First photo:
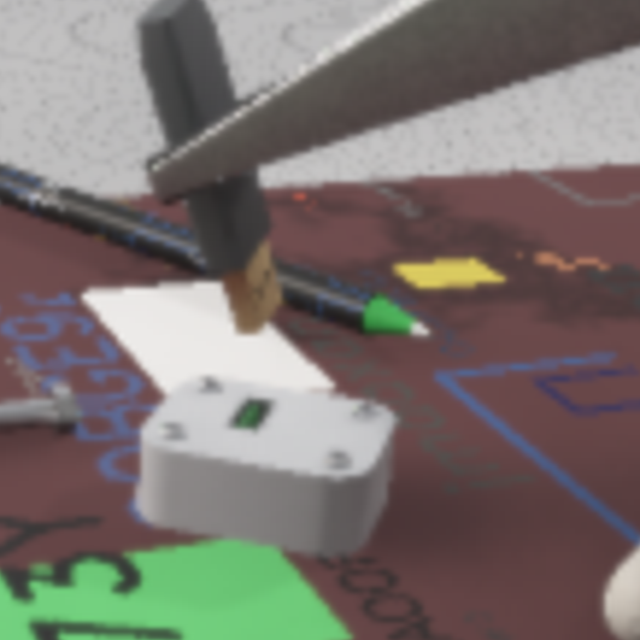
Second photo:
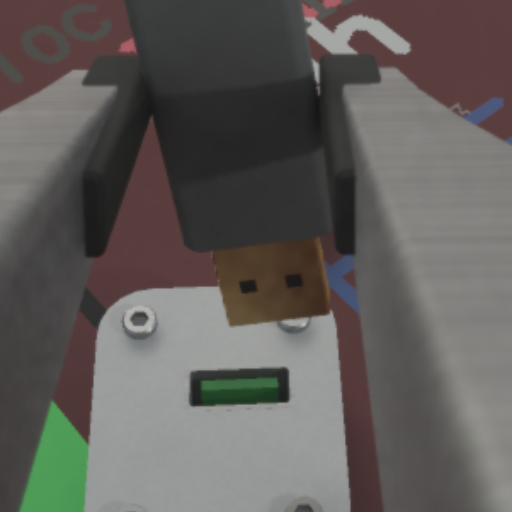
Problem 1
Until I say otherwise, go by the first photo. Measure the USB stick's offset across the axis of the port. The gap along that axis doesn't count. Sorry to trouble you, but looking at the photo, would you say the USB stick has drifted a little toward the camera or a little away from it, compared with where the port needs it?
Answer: away
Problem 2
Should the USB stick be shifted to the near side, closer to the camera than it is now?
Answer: Yes
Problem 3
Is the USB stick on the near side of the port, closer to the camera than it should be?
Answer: No
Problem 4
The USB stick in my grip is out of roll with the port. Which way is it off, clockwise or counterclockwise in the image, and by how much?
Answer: Clockwise, by 2°.
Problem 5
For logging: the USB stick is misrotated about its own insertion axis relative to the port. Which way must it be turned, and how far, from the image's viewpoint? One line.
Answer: counterclockwise 2 degrees
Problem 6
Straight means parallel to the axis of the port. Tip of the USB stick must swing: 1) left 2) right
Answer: 1
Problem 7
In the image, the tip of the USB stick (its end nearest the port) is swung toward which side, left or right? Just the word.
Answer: right
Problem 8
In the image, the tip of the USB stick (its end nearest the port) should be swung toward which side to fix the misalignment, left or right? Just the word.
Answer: left
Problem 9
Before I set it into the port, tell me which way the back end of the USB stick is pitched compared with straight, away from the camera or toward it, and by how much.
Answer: Toward the camera by 5°
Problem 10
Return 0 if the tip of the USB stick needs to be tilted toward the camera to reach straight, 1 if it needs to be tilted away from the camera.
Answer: 0
